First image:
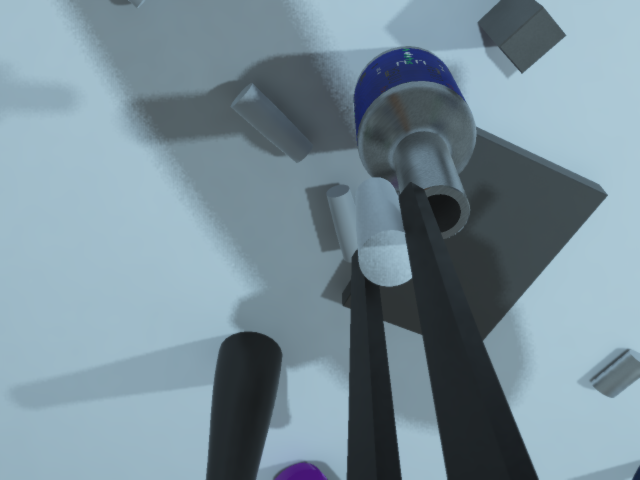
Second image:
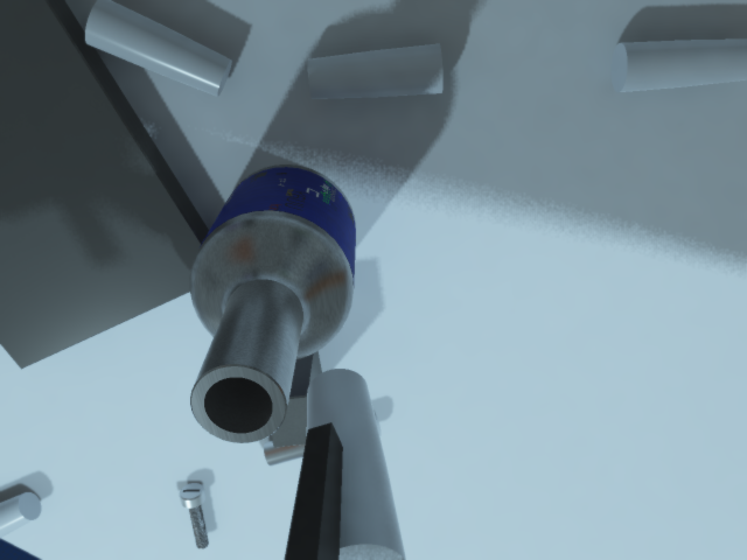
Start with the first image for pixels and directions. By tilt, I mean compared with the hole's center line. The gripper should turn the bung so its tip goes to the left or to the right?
So the tip goes to the right.
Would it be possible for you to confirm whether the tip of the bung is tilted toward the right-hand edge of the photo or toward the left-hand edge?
It is tilted toward the left-hand edge.
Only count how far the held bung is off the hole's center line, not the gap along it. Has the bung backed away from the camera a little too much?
No
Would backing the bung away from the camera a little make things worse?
No
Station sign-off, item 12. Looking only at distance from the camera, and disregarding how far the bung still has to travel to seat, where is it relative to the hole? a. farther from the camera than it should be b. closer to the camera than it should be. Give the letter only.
b
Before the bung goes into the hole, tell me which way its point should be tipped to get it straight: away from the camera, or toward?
Toward
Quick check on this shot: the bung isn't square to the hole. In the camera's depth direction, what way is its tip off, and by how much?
Away from the camera, 8.5°
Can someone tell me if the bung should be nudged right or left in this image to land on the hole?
It should be nudged right.
